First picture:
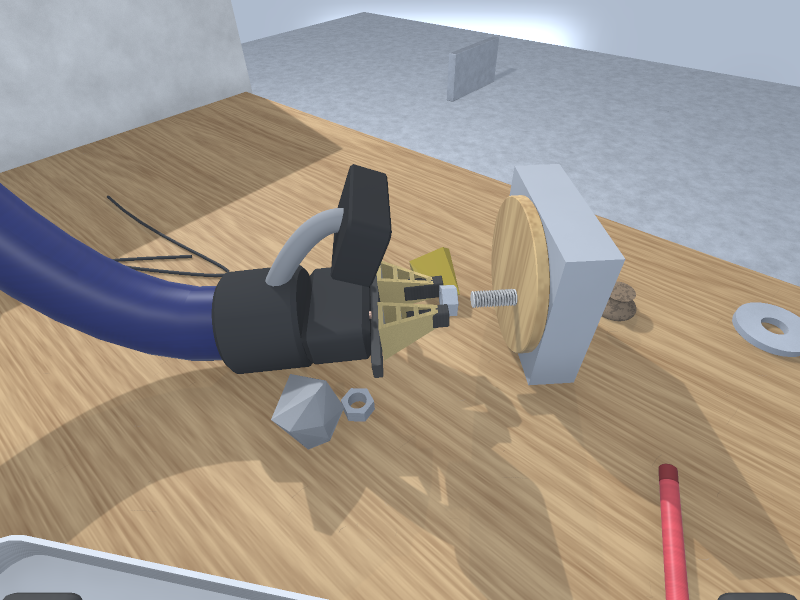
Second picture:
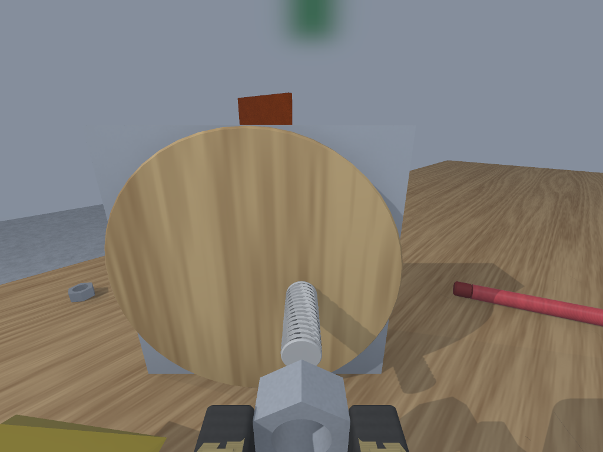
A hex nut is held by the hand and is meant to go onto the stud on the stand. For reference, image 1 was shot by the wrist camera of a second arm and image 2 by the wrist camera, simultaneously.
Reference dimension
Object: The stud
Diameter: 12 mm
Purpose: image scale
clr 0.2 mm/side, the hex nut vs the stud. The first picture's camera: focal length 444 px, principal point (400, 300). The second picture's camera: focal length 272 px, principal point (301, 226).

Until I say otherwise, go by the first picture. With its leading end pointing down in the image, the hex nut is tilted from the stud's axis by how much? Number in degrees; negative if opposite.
0

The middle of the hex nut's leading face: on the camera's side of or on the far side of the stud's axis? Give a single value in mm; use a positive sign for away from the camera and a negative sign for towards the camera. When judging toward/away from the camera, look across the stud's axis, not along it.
0

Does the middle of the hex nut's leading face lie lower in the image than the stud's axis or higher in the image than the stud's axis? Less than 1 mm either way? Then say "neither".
neither

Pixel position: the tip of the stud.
(472, 299)

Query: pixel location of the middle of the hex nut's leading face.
(455, 300)

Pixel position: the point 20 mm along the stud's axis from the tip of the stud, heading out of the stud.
(443, 301)

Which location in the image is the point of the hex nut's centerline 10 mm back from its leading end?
(441, 300)

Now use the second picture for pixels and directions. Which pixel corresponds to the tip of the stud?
(301, 356)

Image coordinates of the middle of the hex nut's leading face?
(301, 393)

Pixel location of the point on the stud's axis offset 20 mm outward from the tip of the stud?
(301, 432)

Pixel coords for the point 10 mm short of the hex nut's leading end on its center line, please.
(301, 439)

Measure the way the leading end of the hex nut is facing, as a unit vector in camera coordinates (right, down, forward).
[0.00, -0.35, 0.94]

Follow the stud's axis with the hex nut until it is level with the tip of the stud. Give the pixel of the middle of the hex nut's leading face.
(301, 355)

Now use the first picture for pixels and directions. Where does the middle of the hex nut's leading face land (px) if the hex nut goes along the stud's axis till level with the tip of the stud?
(472, 299)

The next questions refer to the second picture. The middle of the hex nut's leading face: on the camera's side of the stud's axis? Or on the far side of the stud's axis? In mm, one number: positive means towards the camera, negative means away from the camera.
0
